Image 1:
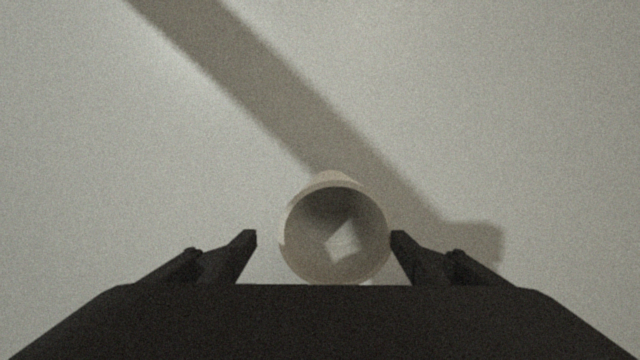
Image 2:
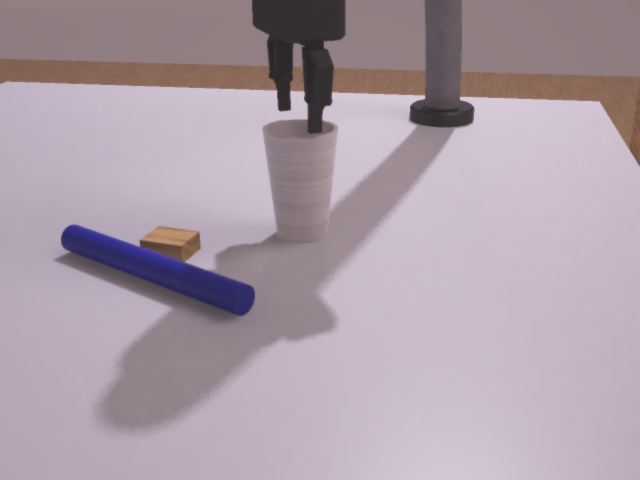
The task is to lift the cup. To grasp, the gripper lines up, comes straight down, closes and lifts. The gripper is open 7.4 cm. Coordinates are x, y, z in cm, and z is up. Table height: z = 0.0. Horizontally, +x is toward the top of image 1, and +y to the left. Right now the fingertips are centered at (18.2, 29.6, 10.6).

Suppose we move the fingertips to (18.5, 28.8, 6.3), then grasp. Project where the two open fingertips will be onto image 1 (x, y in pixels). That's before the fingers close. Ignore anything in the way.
(284, 209) and (385, 210)

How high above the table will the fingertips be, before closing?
6.3 cm

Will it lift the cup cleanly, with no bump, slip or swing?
Yes.

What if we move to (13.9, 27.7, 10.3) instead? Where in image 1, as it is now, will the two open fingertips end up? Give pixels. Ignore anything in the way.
(293, 302) and (416, 303)

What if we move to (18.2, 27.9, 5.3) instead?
(297, 208) and (392, 208)

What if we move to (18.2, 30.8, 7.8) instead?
(249, 220) and (359, 220)

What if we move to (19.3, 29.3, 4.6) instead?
(280, 193) and (373, 193)

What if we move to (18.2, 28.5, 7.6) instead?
(285, 218) and (394, 219)

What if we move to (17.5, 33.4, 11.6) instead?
(178, 258) and (320, 259)

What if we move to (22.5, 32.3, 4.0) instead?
(243, 152) and (336, 152)
